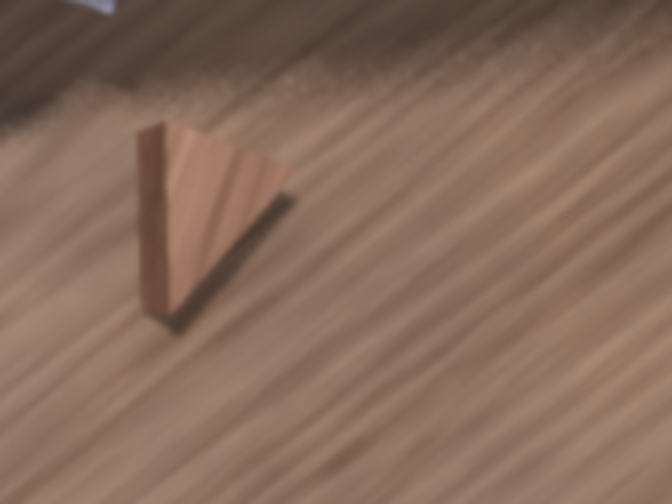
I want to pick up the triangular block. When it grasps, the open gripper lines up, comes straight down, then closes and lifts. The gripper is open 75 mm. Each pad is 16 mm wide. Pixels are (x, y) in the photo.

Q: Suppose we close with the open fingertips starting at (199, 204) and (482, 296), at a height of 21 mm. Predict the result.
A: A finger hits the triangular block on the way in.
